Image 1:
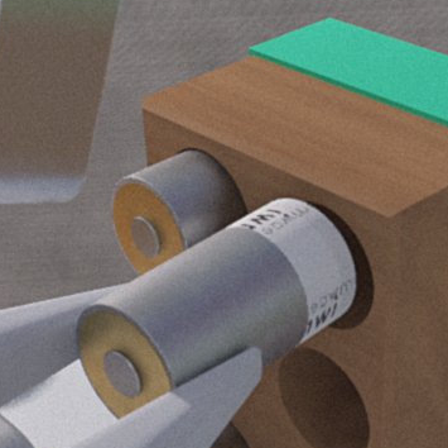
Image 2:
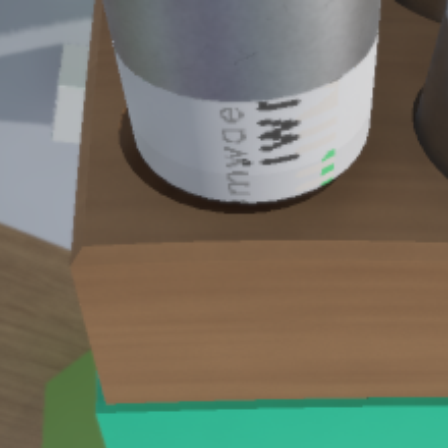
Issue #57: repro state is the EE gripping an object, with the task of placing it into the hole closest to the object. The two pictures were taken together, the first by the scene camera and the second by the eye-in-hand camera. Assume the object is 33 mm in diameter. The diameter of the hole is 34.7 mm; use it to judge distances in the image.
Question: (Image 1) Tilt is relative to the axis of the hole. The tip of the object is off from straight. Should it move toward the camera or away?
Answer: toward
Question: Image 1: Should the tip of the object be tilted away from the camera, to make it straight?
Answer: No
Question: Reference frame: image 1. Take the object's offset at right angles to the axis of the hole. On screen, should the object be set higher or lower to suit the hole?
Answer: lower
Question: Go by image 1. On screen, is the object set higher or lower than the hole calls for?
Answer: higher
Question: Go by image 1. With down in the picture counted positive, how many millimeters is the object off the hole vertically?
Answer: -4 mm
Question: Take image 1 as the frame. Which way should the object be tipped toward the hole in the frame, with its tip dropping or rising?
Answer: dropping
